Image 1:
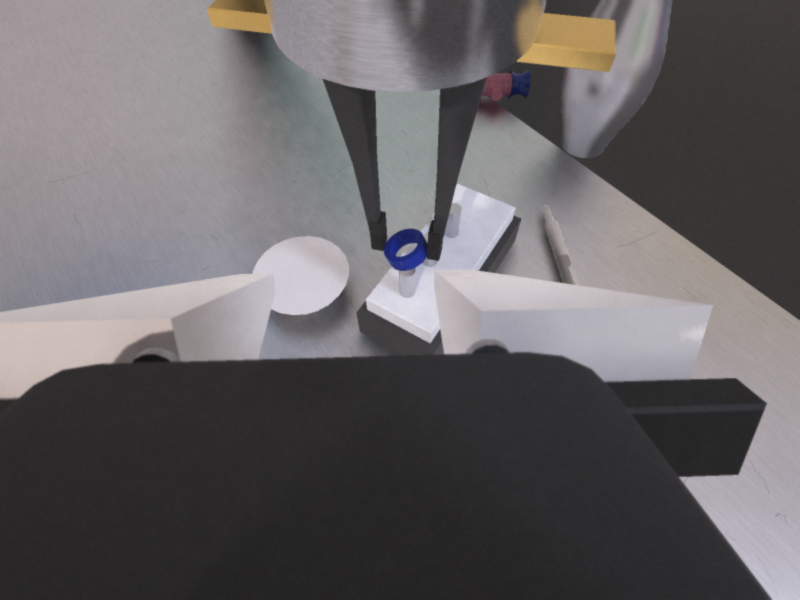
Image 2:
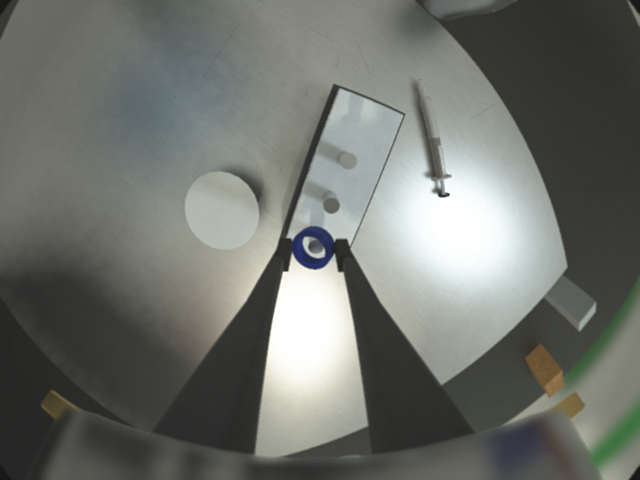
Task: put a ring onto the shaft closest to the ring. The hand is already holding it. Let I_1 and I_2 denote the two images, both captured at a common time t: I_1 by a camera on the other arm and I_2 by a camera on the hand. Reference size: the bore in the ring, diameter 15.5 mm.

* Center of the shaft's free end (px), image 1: (407, 269)
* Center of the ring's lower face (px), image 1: (409, 254)
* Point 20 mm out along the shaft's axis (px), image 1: (407, 245)
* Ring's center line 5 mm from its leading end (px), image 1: (405, 248)
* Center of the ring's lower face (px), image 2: (316, 245)
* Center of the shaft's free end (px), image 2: (315, 246)
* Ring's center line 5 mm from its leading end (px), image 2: (312, 248)
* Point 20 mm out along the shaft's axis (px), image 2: (316, 263)
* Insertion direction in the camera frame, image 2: [-0.02, -0.38, 0.92]
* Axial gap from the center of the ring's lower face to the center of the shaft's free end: 7.4 mm
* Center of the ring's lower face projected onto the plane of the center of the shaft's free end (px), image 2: (316, 239)
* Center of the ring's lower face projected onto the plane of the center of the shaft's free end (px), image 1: (409, 263)
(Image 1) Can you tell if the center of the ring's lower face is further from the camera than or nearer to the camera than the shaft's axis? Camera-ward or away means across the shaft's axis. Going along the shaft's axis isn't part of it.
Further
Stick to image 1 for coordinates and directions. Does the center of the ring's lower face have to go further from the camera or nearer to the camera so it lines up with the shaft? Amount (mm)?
Nearer, 4.4 mm
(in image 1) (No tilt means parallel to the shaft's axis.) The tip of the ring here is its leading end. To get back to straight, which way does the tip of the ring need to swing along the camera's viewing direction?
Away from the camera
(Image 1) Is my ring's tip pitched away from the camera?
No.
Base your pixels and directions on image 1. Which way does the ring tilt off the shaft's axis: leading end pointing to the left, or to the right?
Right
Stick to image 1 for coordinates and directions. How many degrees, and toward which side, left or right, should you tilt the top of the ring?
21 degrees, right
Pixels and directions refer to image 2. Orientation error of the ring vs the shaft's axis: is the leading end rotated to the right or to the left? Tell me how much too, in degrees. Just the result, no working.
Right, 21°
